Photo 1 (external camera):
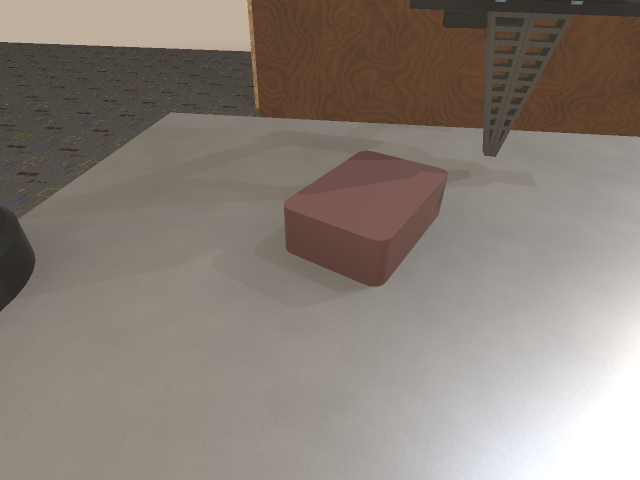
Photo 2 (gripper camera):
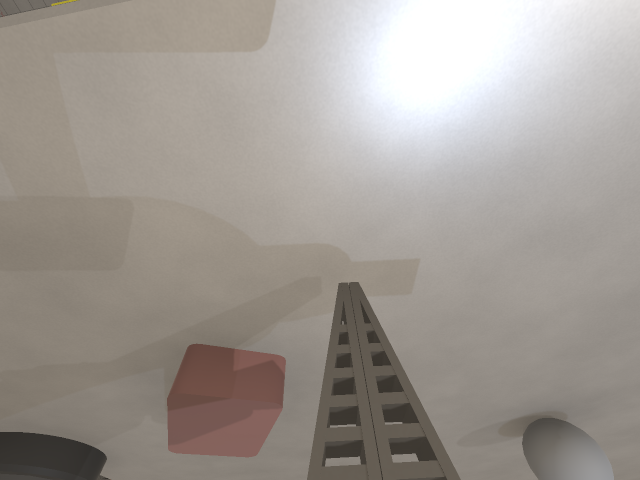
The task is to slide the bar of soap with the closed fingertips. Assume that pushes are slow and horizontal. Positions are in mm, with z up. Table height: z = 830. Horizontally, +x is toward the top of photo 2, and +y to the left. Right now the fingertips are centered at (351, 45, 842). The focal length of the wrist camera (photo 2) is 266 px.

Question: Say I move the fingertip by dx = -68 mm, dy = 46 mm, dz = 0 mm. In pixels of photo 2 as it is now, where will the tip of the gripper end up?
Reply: (247, 388)

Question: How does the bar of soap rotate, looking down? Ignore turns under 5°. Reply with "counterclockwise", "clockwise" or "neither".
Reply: neither

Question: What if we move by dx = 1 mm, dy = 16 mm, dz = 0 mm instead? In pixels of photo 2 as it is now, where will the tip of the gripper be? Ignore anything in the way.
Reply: (303, 290)

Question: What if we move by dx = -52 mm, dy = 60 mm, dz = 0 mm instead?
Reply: (212, 372)

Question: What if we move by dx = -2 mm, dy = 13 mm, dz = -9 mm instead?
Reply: (312, 278)
